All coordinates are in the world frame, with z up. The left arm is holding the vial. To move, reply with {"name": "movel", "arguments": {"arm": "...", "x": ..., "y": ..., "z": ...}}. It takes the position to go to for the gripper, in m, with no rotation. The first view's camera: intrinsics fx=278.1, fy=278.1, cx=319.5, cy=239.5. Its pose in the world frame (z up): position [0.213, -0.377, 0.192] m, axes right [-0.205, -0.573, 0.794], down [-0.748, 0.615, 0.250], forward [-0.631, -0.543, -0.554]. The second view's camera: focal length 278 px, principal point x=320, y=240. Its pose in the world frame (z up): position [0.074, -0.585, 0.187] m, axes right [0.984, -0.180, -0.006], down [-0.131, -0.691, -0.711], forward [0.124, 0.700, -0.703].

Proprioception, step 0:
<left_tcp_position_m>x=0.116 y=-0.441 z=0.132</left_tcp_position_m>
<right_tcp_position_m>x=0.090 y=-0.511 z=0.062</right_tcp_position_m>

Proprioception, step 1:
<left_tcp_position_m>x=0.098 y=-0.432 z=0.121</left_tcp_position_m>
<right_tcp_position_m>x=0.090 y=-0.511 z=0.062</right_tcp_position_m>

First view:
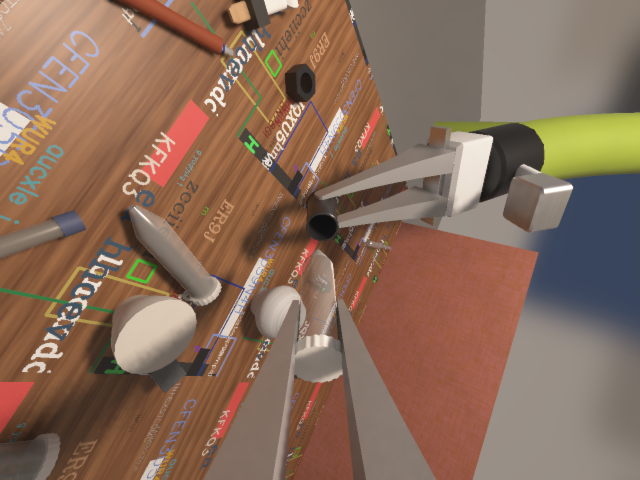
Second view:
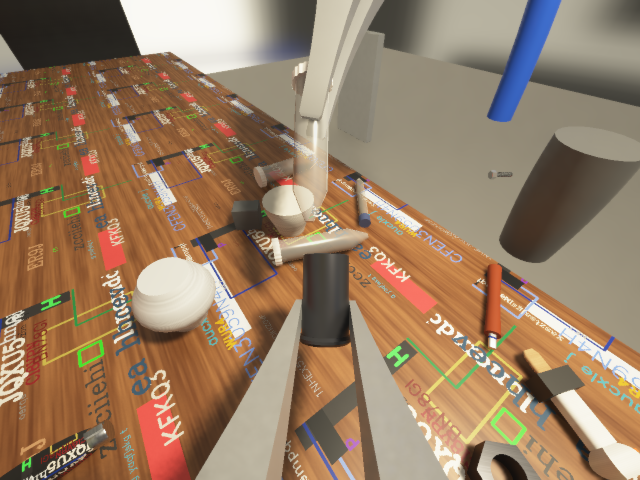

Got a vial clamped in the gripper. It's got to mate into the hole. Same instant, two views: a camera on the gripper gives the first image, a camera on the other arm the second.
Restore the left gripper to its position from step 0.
{"name": "movel", "arguments": {"arm": "left", "x": 0.116, "y": -0.441, "z": 0.132}}
